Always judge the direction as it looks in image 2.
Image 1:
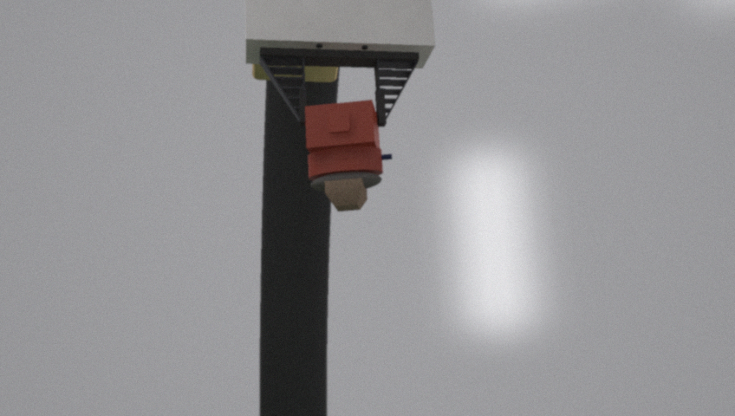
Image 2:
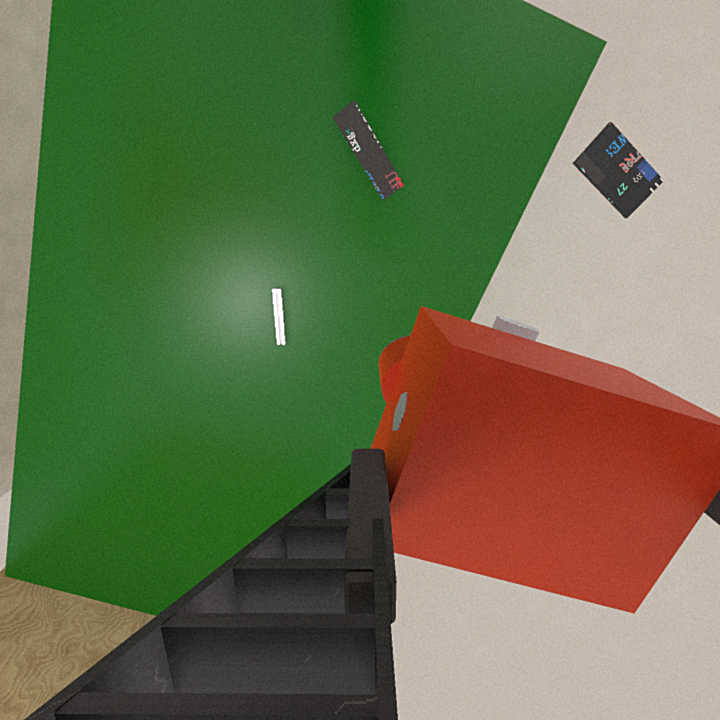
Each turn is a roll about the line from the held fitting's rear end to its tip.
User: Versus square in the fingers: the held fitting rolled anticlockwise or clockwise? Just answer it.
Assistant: clockwise
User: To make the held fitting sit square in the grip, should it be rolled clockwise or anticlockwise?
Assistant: anticlockwise
